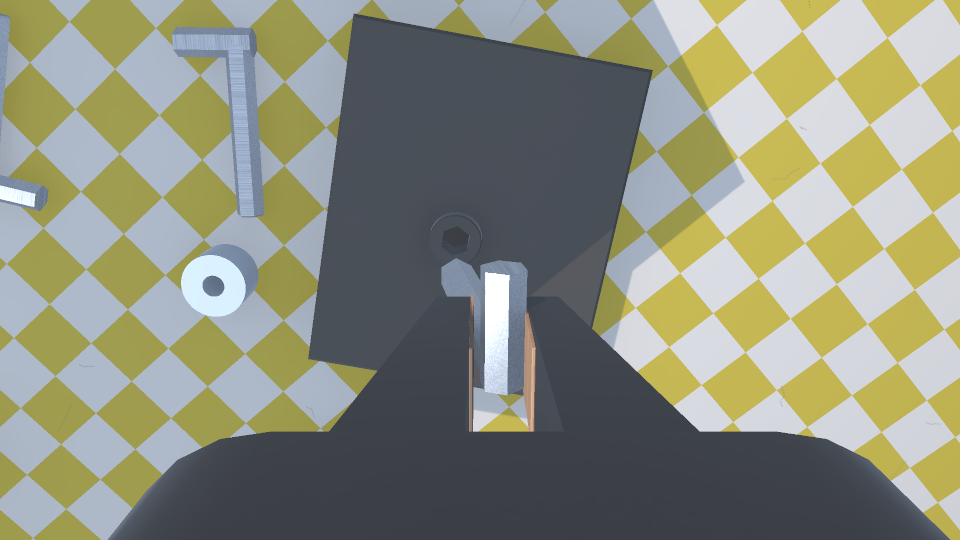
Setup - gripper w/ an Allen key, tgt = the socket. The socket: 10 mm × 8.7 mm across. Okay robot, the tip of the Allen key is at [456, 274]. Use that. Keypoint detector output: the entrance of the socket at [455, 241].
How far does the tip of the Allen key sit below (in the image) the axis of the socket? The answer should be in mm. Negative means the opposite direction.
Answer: 0

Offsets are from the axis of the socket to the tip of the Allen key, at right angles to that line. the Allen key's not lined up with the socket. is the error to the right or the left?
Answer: to the right

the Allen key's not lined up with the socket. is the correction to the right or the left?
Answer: to the left

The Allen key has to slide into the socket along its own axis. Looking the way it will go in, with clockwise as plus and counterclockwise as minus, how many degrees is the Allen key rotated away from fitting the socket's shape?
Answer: -10°

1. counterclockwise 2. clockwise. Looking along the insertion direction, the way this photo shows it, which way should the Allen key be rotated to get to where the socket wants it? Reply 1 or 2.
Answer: 2

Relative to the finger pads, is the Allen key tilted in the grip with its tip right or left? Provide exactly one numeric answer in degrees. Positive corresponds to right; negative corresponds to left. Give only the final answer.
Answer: -11

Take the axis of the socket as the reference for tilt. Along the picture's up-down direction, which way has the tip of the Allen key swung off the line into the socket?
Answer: Upward

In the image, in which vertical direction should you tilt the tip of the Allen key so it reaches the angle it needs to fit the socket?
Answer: Down

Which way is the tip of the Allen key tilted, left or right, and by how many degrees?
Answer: Left, 11 degrees

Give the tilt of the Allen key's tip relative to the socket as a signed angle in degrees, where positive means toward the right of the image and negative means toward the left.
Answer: -11°

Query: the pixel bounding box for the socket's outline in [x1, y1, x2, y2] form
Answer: [441, 226, 469, 255]

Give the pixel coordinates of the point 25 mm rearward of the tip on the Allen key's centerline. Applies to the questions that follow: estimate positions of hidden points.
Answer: [472, 306]

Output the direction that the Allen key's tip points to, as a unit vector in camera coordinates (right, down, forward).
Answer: [-0.19, -0.30, 0.93]

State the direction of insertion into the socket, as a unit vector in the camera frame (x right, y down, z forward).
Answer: [0.00, -0.27, 0.96]

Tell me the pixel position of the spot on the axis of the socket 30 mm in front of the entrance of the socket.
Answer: [452, 265]

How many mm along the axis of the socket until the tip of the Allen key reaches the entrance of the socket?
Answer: Can't tell exactly when looking along the axis: about 33 to 58 mm. A side view would settle it.

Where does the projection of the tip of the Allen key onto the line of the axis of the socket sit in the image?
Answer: [450, 274]

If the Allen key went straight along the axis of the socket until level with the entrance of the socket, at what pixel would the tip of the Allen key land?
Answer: [459, 240]
